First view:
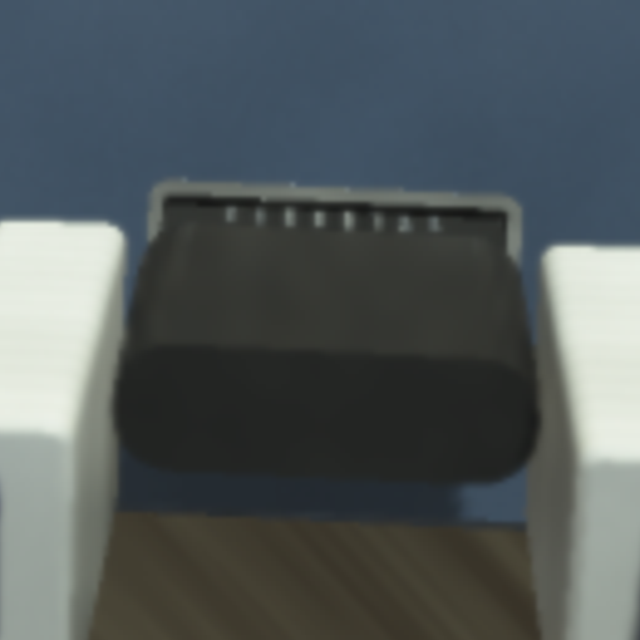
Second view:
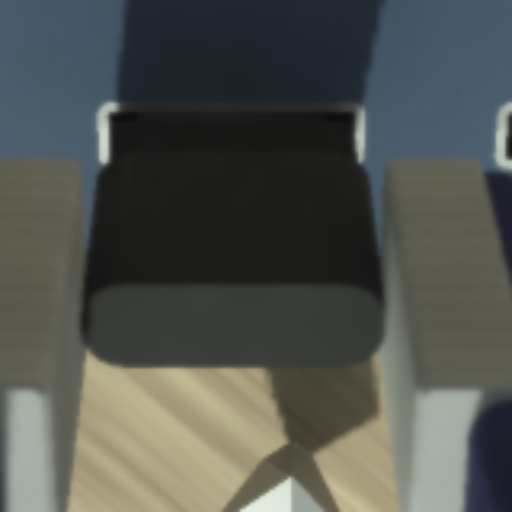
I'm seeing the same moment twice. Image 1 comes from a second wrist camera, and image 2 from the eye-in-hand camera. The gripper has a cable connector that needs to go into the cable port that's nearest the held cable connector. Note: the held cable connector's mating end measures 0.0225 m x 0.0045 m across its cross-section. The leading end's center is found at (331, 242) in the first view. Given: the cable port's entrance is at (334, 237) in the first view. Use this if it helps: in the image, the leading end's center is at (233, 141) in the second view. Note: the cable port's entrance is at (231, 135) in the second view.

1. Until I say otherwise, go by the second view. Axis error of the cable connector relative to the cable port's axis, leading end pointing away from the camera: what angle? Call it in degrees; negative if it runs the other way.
+0.5
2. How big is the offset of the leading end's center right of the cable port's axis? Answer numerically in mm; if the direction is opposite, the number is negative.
0
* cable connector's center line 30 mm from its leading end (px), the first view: (326, 395)
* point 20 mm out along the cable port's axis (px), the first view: (331, 330)
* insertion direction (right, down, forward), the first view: [0.03, -0.21, 0.98]
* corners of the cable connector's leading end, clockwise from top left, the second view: (112, 119), (353, 119), (352, 162), (113, 162)
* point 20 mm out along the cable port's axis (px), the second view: (231, 240)
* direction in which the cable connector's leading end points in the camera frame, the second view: [0.00, -0.47, 0.88]
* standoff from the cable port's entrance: 1 mm
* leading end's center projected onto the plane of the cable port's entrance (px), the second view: (233, 135)
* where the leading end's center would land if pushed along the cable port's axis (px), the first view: (331, 237)
